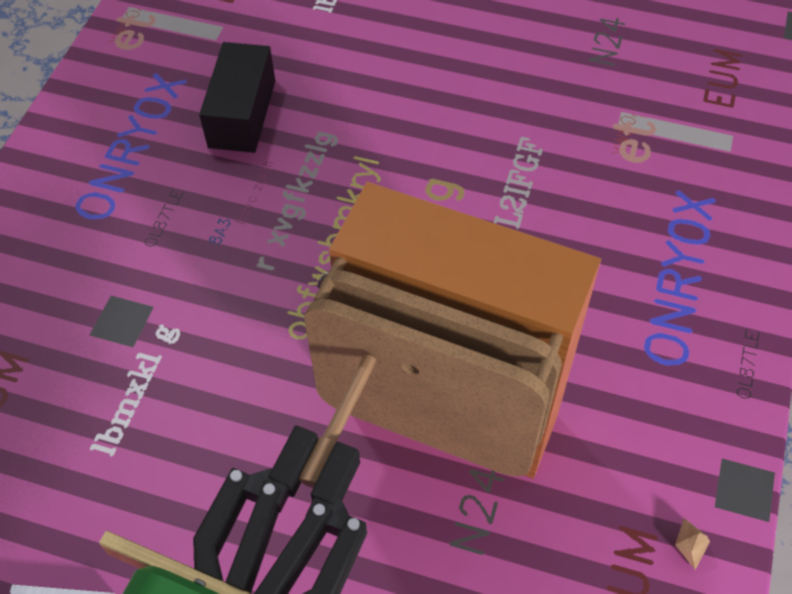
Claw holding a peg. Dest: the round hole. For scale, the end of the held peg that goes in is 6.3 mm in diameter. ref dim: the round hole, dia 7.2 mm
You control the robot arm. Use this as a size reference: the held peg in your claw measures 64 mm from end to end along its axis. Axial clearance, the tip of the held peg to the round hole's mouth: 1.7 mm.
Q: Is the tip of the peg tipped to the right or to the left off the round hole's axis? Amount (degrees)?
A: 0.0°
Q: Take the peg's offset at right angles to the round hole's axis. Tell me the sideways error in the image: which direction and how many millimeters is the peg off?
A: Left, 18.2 mm
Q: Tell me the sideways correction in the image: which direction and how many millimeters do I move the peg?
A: Right, 18.2 mm
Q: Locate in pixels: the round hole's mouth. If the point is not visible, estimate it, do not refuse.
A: [410, 369]
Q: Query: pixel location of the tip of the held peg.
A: [370, 357]
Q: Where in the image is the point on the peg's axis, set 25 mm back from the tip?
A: [347, 404]
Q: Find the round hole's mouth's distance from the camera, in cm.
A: 44.7 cm
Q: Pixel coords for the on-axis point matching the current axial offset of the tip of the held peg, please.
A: [409, 372]
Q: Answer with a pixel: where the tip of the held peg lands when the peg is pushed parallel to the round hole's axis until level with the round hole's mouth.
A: [372, 353]
